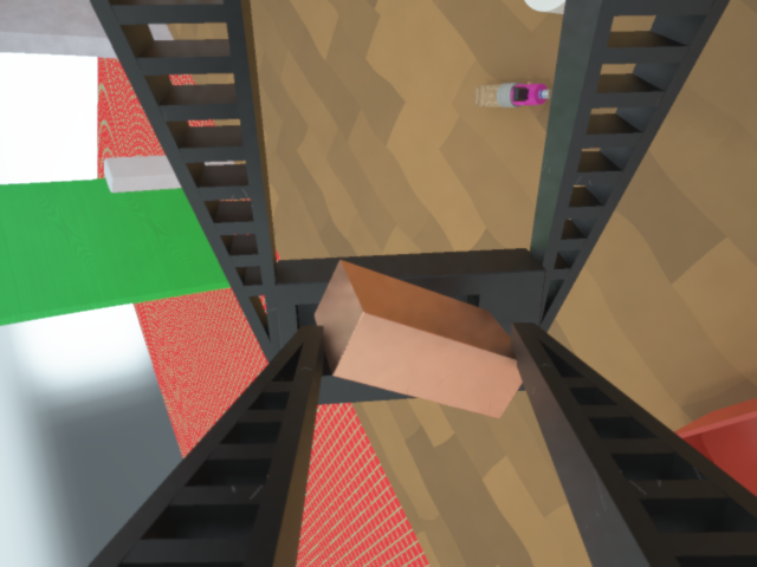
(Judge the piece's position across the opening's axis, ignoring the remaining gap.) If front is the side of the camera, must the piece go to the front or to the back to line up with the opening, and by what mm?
To the back, 12.1 mm.
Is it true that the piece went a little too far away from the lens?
No
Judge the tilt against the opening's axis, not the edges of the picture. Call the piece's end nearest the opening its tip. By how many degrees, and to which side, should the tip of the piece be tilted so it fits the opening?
7° to the right
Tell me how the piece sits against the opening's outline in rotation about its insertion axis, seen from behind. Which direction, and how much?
Clockwise, 26 degrees
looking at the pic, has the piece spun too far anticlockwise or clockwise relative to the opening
clockwise
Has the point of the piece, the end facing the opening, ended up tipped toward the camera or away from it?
Toward the camera
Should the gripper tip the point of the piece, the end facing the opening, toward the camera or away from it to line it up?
Away from it
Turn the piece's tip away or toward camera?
away
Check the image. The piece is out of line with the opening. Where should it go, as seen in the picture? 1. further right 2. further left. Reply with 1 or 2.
2
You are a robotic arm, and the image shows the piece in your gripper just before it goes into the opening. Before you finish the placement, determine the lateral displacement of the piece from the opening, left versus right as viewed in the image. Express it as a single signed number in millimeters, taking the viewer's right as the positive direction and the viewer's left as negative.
+5.2 mm
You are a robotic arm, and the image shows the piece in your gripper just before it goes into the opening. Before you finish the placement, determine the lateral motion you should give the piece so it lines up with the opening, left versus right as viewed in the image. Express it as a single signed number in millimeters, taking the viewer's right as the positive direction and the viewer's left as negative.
-5.2 mm
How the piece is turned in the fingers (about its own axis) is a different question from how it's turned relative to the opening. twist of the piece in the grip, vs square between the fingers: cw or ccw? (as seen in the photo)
cw
